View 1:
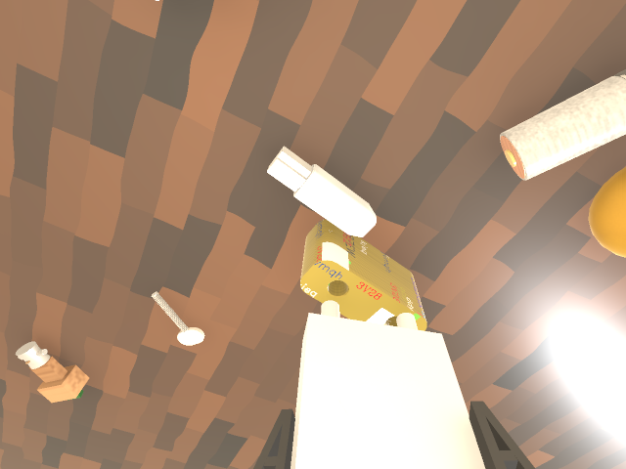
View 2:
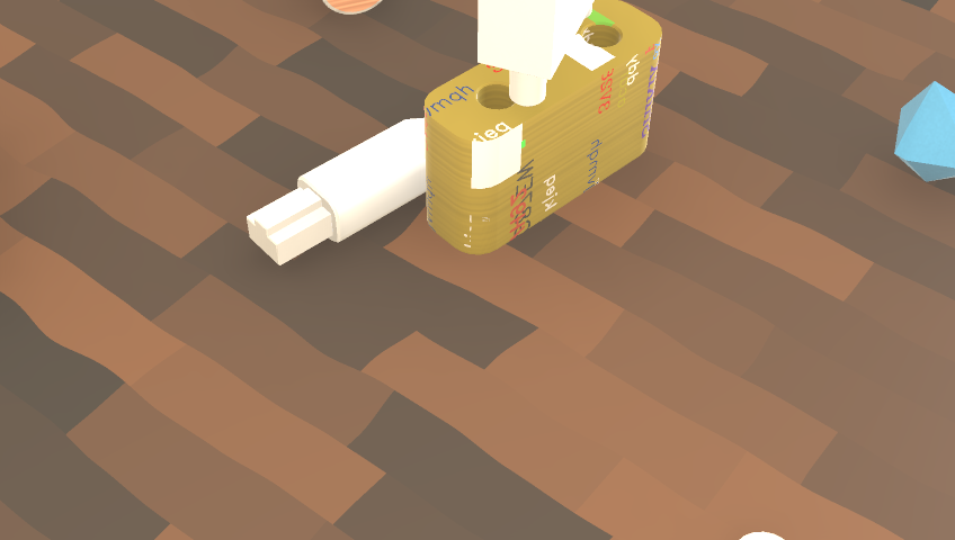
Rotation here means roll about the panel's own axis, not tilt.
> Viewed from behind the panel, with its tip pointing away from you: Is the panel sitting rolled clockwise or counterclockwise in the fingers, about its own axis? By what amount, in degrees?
18° clockwise

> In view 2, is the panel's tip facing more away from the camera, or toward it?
away
